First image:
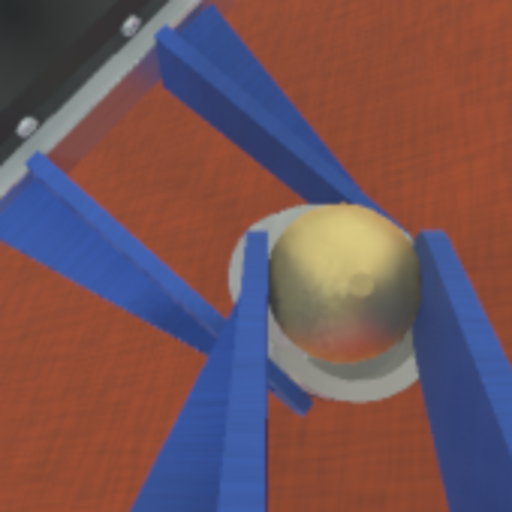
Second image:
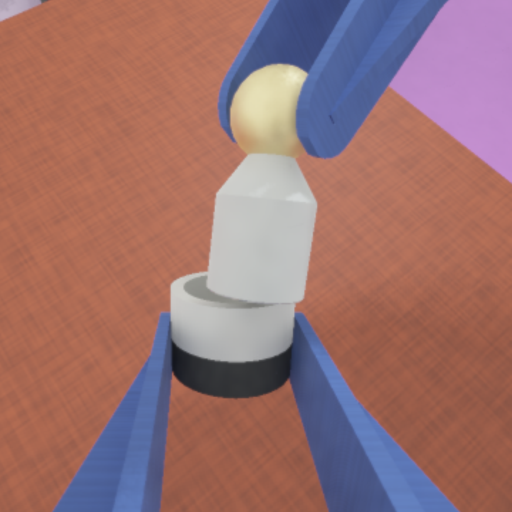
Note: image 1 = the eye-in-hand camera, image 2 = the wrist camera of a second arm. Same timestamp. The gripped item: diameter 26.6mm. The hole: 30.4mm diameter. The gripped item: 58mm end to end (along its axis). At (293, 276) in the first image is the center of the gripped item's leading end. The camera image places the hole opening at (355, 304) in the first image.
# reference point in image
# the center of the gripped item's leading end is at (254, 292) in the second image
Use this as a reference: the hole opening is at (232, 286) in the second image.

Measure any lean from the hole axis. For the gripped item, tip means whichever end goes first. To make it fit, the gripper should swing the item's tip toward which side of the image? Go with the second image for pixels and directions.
Right
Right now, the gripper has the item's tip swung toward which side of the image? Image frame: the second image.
Left
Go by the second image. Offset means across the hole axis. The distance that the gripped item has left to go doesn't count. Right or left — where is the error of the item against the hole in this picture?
Right
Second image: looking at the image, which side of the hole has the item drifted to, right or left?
right
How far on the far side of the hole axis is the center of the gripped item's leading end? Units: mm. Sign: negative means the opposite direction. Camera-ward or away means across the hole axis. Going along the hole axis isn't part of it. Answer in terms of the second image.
-13.0
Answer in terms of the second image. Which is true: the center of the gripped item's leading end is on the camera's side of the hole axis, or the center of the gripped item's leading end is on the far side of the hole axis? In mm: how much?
camera's side, 13.0 mm
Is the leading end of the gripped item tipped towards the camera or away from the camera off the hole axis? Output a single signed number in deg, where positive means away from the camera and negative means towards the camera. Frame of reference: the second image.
-6
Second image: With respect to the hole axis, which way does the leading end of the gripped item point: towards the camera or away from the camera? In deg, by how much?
towards, 6 degrees
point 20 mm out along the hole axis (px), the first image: (379, 295)
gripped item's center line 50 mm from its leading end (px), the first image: (347, 282)
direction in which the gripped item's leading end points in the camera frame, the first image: [-0.10, 0.16, 0.98]
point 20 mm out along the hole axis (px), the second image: (234, 222)
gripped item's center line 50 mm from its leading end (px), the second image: (278, 101)
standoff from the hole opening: 2.8 mm
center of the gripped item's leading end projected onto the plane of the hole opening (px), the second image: (253, 301)
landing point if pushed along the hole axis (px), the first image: (290, 278)
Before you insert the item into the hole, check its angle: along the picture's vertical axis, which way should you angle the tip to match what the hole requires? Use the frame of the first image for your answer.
Down
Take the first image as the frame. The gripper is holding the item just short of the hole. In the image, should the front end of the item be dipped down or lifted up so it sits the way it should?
down
